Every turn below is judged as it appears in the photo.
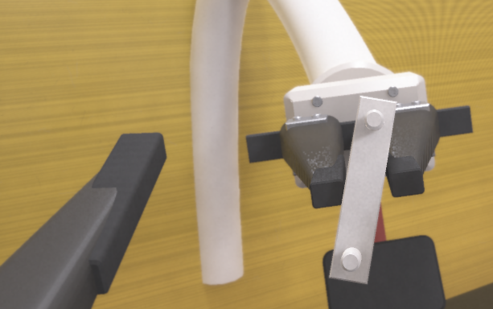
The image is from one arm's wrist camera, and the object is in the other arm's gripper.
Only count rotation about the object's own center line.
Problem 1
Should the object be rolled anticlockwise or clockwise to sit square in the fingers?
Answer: Anticlockwise
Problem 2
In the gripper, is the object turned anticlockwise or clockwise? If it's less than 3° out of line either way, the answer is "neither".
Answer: Clockwise
